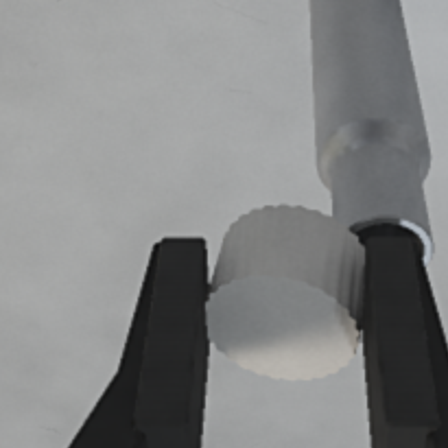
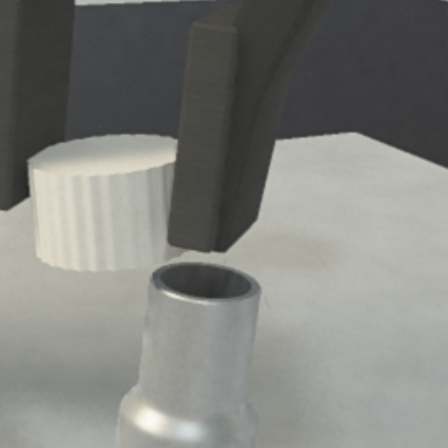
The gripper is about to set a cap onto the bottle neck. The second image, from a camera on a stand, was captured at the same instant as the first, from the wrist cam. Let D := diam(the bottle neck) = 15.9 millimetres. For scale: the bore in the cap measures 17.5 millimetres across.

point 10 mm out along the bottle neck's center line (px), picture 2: (213, 214)
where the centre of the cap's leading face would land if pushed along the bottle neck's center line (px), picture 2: (113, 258)
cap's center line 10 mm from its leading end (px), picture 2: (110, 179)
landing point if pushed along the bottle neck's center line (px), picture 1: (294, 248)

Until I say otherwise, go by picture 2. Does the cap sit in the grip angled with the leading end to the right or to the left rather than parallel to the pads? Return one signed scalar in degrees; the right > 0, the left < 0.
10
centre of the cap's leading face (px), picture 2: (115, 245)

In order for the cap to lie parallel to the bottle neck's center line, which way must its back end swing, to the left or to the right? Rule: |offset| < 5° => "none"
right
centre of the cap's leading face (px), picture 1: (294, 258)

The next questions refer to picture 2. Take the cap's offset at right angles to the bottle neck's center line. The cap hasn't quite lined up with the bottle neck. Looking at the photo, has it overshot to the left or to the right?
It has overshot to the left.

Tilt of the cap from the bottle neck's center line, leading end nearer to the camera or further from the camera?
nearer

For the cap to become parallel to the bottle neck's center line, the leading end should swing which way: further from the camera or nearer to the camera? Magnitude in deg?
2° further
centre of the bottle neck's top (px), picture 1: (384, 252)
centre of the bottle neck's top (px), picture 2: (205, 281)
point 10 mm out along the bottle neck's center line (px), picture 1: (390, 302)
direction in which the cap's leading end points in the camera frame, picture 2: [0.10, 0.94, 0.34]

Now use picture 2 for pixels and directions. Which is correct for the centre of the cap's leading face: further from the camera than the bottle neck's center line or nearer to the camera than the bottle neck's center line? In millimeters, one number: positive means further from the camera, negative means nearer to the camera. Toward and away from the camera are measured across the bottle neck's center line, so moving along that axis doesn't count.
5

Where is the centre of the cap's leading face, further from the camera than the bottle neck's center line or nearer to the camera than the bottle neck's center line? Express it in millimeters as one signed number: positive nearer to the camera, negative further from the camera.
-5
